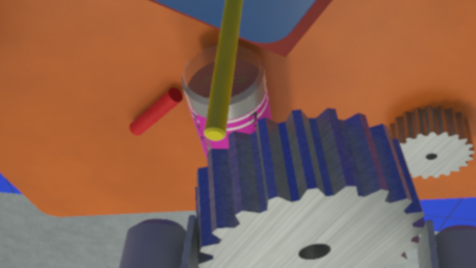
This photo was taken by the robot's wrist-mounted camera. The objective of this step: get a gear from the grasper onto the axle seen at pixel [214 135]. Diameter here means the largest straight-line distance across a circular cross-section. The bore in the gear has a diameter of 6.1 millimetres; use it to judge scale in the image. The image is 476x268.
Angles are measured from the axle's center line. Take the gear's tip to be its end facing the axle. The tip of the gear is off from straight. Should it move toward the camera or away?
toward

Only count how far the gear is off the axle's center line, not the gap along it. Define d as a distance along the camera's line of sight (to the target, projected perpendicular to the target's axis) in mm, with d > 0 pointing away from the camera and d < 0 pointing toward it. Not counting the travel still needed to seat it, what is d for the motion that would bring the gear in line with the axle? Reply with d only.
18

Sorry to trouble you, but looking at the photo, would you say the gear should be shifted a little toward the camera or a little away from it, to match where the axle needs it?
away

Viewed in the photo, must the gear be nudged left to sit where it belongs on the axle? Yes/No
Yes

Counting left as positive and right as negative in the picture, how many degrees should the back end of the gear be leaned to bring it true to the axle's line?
10°

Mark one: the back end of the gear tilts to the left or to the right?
right
